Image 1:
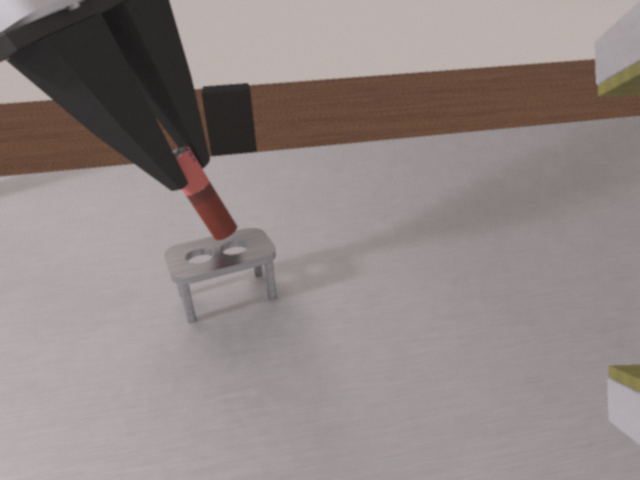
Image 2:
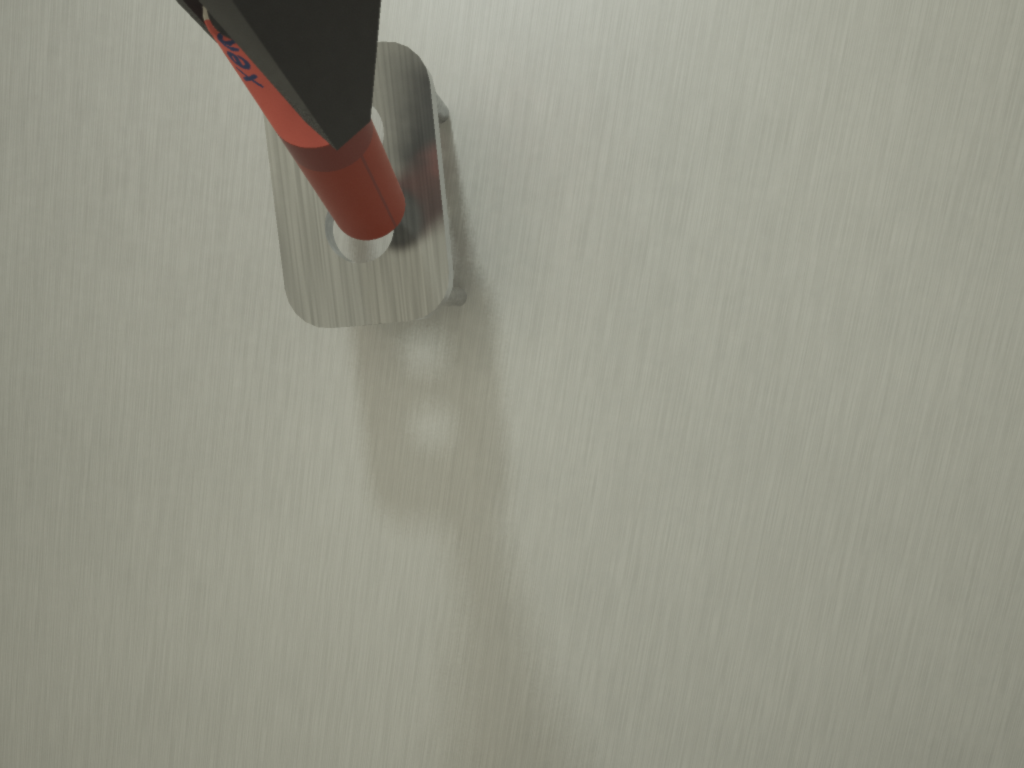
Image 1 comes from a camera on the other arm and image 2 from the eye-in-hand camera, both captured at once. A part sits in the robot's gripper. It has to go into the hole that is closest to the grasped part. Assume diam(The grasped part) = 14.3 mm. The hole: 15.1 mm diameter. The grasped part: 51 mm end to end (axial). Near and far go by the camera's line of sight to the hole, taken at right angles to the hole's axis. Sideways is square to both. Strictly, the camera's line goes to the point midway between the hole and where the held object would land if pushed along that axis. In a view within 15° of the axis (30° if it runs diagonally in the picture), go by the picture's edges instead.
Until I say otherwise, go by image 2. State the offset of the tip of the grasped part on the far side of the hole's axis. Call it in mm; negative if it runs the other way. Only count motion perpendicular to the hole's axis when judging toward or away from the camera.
-4
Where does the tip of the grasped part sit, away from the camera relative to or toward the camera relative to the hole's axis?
Toward
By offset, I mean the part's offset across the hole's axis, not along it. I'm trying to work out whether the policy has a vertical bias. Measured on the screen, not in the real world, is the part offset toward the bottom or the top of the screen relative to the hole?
Top
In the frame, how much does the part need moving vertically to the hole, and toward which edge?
4 mm, toward the bottom edge
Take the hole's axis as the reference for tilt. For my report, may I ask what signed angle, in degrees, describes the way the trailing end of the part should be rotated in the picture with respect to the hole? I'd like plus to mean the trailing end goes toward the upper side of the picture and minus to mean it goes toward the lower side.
-21°
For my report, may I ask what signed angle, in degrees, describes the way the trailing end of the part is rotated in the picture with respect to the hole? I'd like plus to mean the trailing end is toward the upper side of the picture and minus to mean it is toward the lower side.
+21°
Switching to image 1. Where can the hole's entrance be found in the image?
(234, 247)
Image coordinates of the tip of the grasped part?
(226, 232)
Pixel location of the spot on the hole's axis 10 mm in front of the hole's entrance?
(231, 231)
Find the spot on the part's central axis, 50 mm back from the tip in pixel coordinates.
(175, 153)
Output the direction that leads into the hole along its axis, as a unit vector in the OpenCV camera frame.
[0.04, 0.87, 0.50]
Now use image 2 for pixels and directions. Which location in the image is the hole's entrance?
(359, 226)
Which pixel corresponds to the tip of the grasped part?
(370, 208)
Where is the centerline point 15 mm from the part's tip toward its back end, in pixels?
(346, 164)
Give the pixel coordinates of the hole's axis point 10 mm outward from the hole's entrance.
(340, 220)
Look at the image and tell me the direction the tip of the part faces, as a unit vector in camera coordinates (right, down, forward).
[0.06, 0.26, 0.97]
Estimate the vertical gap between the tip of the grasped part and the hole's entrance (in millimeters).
7 mm
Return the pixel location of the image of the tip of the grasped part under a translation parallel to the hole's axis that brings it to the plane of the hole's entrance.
(382, 213)
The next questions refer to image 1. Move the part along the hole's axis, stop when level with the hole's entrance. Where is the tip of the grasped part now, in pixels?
(227, 243)
